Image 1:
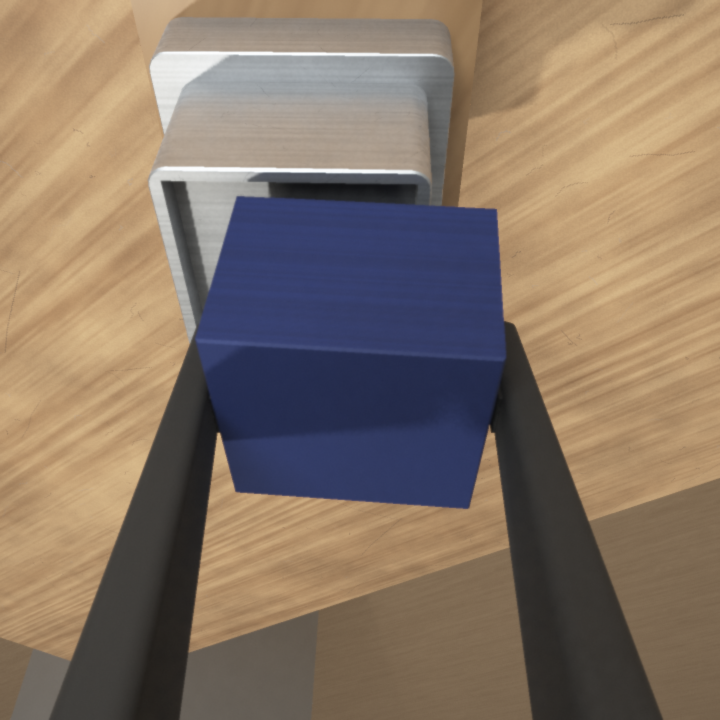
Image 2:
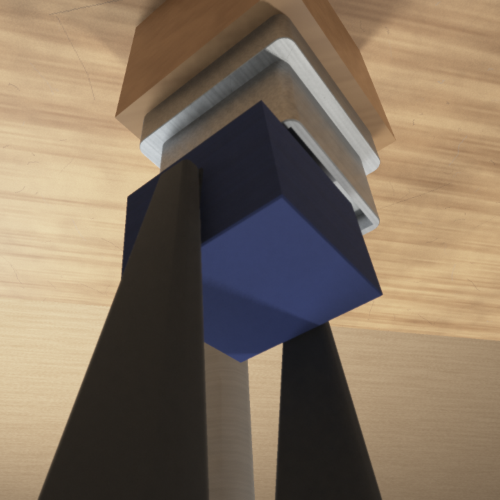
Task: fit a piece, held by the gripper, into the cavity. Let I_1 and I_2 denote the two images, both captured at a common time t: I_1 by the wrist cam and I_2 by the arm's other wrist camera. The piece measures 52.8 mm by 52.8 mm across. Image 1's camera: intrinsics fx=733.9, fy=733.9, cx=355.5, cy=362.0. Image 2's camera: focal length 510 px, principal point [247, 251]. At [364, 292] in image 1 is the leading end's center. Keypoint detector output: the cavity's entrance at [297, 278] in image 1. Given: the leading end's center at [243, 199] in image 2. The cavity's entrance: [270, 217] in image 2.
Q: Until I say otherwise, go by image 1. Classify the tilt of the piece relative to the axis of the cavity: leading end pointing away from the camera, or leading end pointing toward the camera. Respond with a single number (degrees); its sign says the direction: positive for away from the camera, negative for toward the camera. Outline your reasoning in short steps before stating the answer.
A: Leading end at [364, 292]
30 mm back along its center line: [354, 397]
If it were straight, that would be at [361, 393]
The difference has a component of 3.9 px away from the camera
At about 3.08 px/mm, that's 3.9 / 3.08 = 1.3 mm
Its rear end leans asin(1.3 / 30) = 2° that way, so its leading end points toward the camera
So: -2
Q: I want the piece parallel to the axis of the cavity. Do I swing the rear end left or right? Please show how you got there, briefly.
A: Leading end at [364, 292]
30 mm back along its center line: [354, 397]
If it were straight, that would be at [361, 393]
The difference has a component of 6.4 px left
At about 4.89 px/mm, that's 6.4 / 4.89 = 1.3 mm
Its rear end leans asin(1.3 / 30) = 2° that way, so its leading end points right
So: right
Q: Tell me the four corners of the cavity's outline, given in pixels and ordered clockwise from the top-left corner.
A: [160, 180], [418, 184], [406, 357], [202, 353]
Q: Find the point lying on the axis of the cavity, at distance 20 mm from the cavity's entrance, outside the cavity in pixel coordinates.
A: [289, 341]
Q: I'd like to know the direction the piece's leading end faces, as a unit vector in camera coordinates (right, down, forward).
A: [0.08, -0.77, 0.63]
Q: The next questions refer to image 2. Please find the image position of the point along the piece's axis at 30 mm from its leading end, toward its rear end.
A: [253, 269]
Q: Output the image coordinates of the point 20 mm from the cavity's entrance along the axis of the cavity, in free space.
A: [275, 260]
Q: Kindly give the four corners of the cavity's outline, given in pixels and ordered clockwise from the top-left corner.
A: [162, 210], [290, 126], [373, 224], [255, 284]
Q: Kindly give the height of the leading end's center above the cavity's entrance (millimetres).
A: 4.1 mm
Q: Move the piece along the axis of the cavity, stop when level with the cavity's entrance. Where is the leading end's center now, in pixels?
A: [243, 191]
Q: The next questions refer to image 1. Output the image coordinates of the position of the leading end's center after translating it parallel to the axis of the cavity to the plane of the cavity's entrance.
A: [365, 280]
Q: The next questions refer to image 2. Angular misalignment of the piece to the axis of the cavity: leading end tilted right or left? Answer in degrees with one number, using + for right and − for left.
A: -3
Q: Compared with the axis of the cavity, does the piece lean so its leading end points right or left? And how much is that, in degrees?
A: left, 3 degrees
